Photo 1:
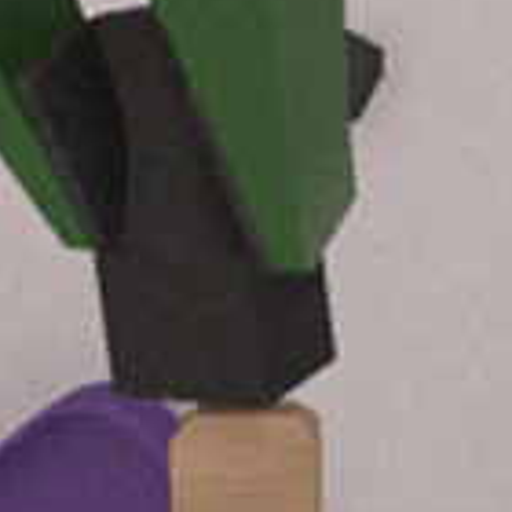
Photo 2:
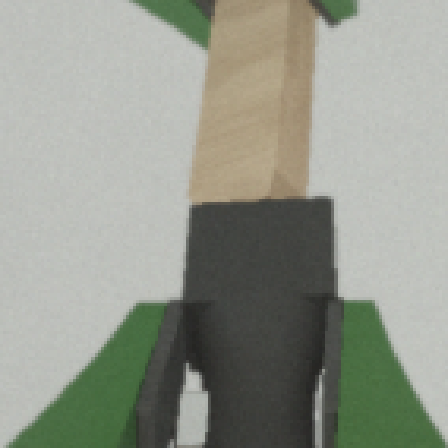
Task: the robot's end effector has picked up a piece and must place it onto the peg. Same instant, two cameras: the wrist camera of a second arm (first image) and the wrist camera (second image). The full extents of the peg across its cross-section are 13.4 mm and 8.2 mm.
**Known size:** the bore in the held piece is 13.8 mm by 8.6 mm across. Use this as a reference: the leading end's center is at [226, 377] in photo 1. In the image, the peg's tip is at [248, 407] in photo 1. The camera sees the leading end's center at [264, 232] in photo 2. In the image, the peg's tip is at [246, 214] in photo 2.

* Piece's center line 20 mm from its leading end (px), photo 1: [198, 173]
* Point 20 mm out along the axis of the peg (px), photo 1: [246, 197]
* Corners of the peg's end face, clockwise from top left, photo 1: [201, 401], [298, 401], [295, 414], [195, 414]
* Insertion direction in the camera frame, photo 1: [0.00, 1.00, 0.01]
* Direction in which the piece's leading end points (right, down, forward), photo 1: [0.12, 0.99, 0.09]
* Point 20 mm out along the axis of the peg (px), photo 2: [229, 372]
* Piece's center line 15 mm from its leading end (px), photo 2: [261, 342]
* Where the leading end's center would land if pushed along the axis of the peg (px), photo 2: [265, 214]
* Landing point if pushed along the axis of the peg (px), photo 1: [226, 404]
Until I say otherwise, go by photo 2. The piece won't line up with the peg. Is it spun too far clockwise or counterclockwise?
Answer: It's spun 28° too far clockwise.
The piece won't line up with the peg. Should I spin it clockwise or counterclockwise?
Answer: Spin it 28° counterclockwise.
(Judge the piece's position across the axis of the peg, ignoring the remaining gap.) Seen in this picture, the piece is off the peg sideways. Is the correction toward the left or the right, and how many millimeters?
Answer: Toward the left, 2.5 mm
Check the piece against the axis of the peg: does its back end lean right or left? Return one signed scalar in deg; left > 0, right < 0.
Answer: -3
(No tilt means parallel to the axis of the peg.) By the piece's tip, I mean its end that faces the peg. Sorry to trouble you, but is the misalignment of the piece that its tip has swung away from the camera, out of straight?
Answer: Yes
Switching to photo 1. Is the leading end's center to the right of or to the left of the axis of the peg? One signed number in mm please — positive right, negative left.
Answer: -2.0
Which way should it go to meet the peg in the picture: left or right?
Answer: Right
